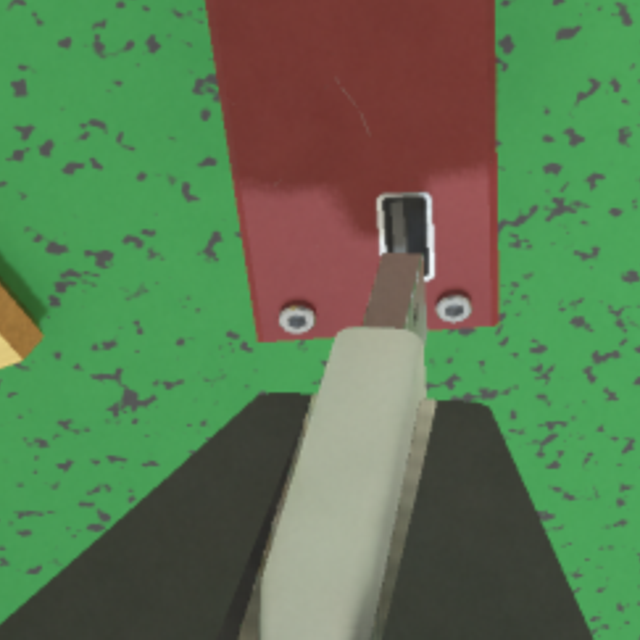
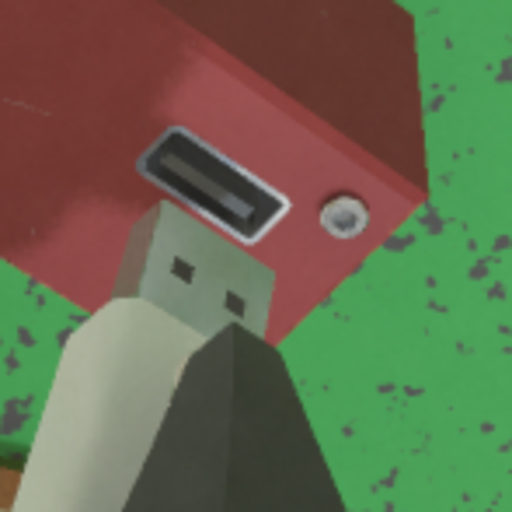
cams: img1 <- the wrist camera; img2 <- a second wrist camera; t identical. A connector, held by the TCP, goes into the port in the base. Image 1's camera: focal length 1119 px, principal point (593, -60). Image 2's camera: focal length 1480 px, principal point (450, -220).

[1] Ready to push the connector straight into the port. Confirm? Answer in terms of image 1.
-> No. Swing the connector's rear end 9° to the right, pivoting on its tip. Then slide it straight in.

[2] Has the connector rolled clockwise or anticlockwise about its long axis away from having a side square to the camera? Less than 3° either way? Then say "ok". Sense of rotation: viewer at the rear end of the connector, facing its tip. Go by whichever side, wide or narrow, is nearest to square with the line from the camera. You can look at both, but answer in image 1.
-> anticlockwise
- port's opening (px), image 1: (406, 238)
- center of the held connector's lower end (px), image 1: (405, 292)
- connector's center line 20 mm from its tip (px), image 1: (367, 450)
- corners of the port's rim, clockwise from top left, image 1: (381, 197), (425, 195), (430, 276), (387, 279)
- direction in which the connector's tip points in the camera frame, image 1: [0.03, -0.47, 0.88]
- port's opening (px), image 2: (213, 185)
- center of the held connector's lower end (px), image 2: (204, 248)
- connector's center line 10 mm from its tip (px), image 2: (181, 345)
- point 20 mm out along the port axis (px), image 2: (192, 347)
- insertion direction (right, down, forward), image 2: [-0.07, -0.36, 0.93]
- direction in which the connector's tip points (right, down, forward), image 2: [0.03, -0.47, 0.88]
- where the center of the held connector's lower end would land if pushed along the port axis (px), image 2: (213, 183)
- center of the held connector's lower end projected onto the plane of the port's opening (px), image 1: (407, 236)

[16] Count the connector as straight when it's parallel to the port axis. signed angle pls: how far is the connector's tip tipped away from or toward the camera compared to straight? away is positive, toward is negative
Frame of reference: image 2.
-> -7°

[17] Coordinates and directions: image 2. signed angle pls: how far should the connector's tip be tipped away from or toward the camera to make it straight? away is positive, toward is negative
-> +7°
